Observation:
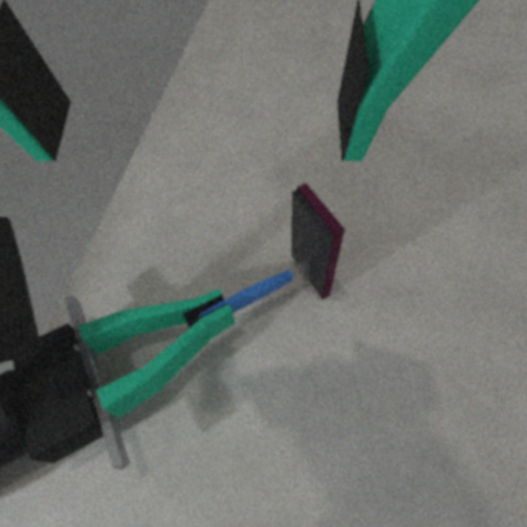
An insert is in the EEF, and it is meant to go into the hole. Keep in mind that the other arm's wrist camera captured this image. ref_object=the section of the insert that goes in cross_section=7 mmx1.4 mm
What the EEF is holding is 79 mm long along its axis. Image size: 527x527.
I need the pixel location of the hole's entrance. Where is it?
(301,271)

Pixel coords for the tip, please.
(296,272)

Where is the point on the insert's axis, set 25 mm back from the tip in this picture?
(267,286)

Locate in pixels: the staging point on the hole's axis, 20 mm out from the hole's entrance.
(278,283)

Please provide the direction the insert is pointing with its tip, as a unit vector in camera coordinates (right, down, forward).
[0.87, -0.43, 0.25]

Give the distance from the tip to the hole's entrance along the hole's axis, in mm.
3.6

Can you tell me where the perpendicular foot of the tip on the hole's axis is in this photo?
(297,273)

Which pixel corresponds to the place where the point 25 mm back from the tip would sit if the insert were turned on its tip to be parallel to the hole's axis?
(267,286)

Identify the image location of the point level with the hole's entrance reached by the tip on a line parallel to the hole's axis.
(300,270)
